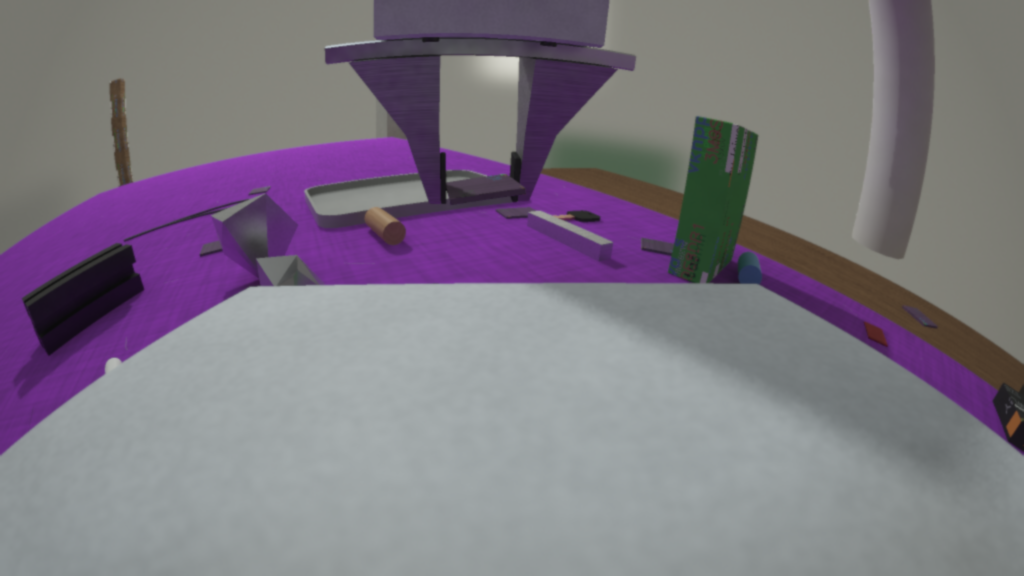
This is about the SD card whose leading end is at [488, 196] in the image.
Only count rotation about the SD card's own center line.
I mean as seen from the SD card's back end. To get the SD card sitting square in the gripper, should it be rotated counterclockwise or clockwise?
Counterclockwise
